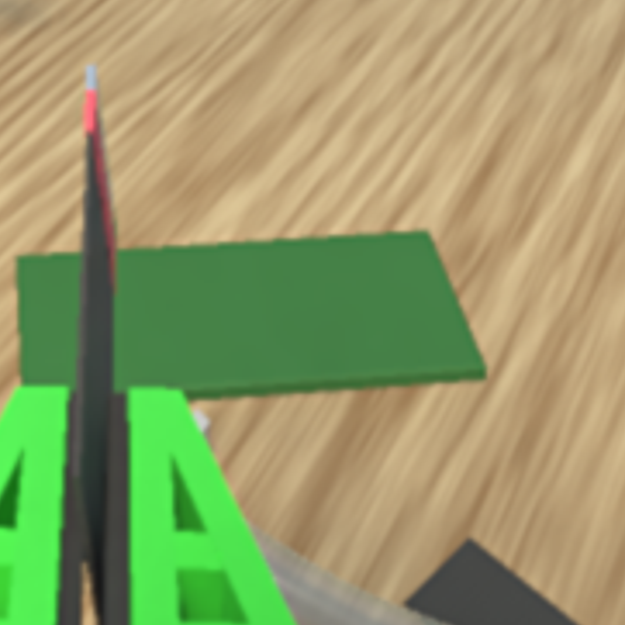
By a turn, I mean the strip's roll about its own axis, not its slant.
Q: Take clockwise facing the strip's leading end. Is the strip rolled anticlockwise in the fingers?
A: no
